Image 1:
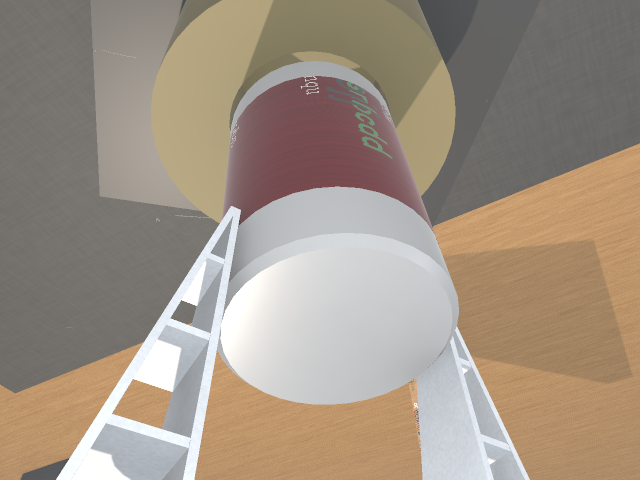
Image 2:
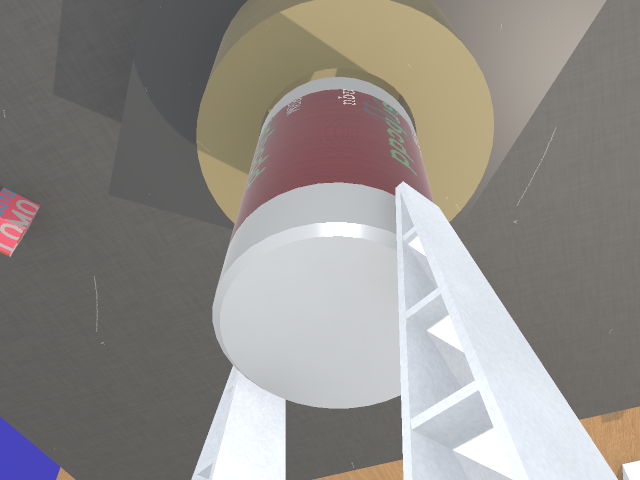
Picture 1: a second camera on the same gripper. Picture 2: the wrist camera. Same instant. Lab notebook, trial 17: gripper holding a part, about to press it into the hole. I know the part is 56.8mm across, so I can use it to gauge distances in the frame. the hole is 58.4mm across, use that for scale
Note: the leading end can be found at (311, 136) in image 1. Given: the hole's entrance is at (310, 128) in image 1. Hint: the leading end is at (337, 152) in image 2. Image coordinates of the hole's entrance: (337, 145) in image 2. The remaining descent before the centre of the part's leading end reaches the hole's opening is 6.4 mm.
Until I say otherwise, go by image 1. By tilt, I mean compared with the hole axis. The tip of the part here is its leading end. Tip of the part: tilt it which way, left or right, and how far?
2° to the right
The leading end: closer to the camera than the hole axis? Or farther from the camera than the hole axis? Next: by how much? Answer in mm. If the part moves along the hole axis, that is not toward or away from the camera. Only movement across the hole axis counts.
closer, 0.5 mm
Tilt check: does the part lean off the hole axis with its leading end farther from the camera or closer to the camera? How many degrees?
farther, 4°
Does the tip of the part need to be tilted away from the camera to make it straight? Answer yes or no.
no
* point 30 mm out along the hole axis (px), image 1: (312, 177)
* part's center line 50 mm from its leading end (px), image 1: (322, 222)
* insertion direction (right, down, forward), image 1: [-0.03, -0.68, 0.73]
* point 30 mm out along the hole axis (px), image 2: (342, 188)
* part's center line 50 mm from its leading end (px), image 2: (336, 228)
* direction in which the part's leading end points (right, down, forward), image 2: [0.03, -0.57, 0.82]
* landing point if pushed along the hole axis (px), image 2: (336, 144)
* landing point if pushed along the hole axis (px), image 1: (311, 127)
